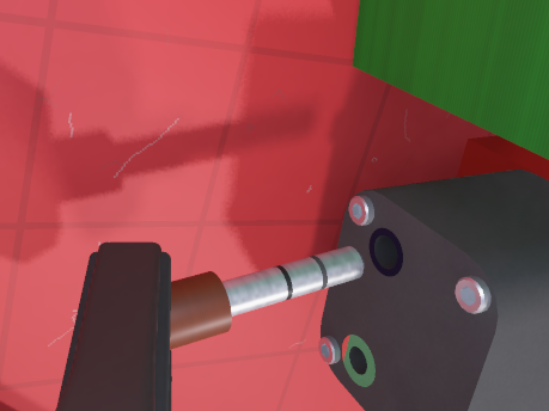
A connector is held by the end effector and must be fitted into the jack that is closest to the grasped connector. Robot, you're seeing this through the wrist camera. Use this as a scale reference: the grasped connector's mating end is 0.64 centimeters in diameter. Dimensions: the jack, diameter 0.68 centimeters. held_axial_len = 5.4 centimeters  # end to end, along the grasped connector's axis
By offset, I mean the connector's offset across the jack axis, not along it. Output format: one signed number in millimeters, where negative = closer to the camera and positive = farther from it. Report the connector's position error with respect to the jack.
-0.8

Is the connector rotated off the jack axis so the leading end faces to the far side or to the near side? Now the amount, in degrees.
near side, 3 deg

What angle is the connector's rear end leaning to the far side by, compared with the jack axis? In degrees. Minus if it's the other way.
3

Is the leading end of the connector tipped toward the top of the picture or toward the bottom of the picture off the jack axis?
up
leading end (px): (356, 261)
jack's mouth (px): (385, 252)
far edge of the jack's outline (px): (374, 254)
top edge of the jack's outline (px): (381, 235)
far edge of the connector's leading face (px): (350, 262)
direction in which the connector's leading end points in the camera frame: [0.92, -0.18, 0.36]
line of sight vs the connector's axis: 56 deg
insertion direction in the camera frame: [0.91, -0.09, 0.40]
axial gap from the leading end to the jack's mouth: 8.0 mm
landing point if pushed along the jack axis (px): (389, 254)
